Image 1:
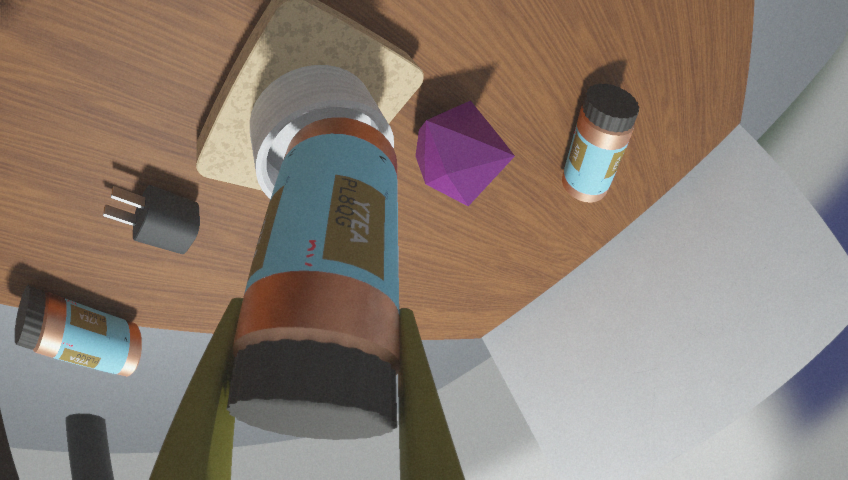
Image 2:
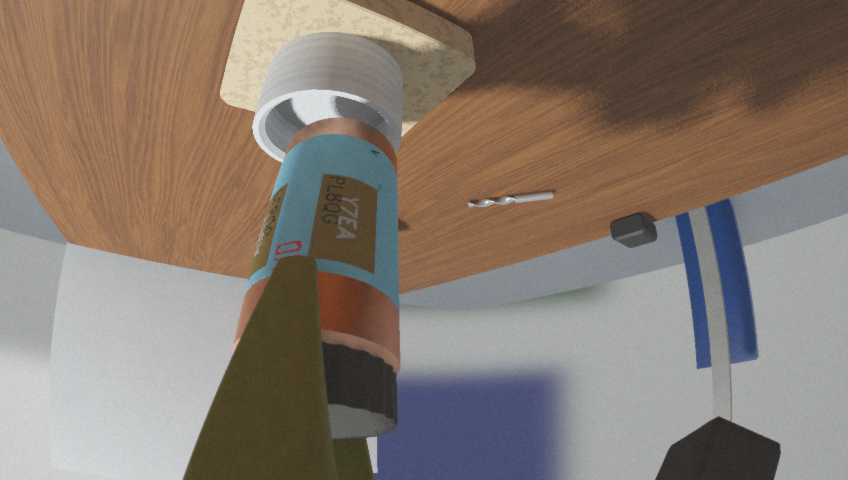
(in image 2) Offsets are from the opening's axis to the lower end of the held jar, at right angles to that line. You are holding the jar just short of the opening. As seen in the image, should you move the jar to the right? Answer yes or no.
No

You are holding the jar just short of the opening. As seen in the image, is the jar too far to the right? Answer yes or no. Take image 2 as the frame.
Yes

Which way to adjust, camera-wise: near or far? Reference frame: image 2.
Near.

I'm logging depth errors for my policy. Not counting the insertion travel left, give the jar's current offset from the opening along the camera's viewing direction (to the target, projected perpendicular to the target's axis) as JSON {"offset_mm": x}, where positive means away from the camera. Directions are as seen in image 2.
{"offset_mm": 2}

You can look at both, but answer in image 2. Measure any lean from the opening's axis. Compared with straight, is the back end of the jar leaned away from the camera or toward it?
Toward the camera

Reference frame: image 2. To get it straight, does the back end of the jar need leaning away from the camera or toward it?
Away from the camera

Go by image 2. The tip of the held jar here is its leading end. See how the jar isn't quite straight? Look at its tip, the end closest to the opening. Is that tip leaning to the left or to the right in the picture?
Right
